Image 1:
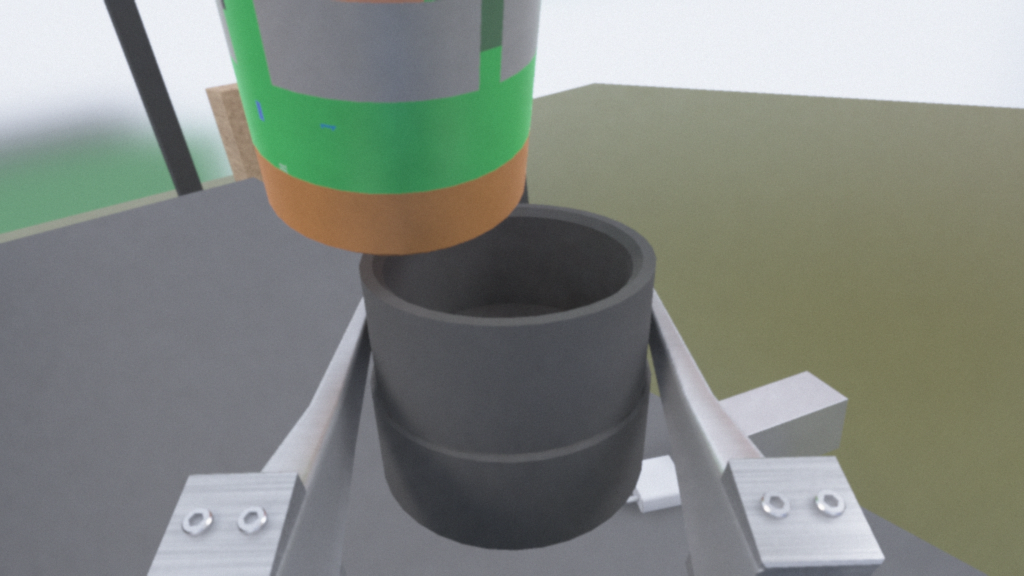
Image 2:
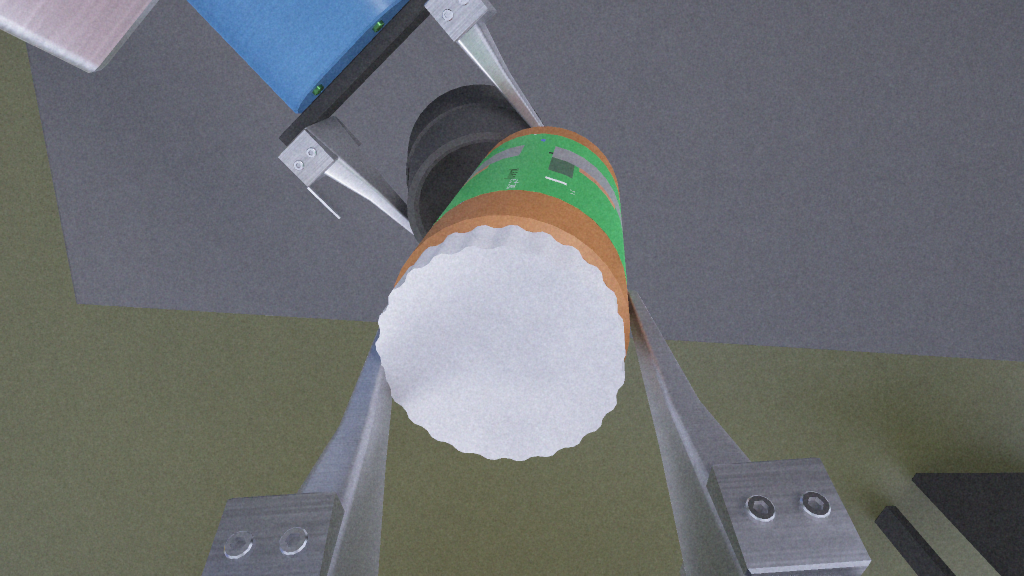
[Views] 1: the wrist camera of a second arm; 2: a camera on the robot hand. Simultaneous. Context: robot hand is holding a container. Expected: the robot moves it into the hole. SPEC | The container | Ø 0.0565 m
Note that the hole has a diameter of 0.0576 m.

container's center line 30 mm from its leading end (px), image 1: (389, 47)
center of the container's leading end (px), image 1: (400, 180)
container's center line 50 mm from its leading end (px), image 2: (531, 246)
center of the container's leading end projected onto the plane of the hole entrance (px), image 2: (539, 181)
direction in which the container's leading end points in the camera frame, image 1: [-0.06, 0.72, 0.69]
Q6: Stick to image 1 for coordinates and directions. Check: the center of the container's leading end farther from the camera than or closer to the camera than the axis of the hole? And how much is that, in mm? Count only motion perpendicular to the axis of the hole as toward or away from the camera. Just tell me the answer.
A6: farther, 7 mm
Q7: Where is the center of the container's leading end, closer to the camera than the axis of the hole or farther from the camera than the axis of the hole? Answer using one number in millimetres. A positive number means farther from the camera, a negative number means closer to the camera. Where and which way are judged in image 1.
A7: 7
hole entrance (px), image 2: (488, 209)
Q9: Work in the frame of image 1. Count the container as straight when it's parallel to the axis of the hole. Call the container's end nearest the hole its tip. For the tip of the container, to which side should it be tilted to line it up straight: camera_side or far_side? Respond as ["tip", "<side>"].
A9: ["tip", "camera_side"]
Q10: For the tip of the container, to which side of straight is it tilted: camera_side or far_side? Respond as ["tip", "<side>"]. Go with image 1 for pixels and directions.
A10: ["tip", "far_side"]
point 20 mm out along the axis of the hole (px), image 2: (492, 233)
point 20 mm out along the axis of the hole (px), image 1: (505, 166)
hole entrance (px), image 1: (507, 251)
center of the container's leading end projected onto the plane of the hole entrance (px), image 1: (407, 245)
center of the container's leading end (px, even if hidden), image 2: (545, 199)
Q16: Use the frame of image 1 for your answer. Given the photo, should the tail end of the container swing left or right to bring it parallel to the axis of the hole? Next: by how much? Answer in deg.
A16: left, 3°
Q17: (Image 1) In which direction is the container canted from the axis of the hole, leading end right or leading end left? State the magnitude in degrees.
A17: left, 3°
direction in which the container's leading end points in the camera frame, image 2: [0.14, -0.43, 0.89]
